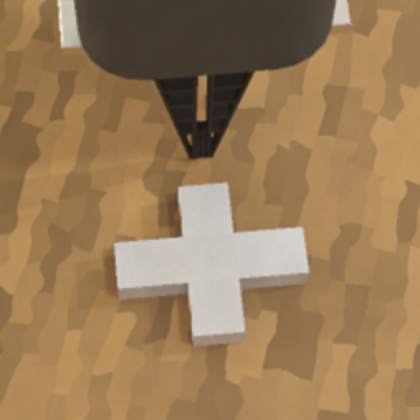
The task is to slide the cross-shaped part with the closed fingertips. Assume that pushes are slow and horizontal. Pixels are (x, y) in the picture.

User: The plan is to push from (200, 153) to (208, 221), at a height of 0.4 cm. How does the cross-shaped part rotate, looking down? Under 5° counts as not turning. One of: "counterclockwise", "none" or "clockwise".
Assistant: none
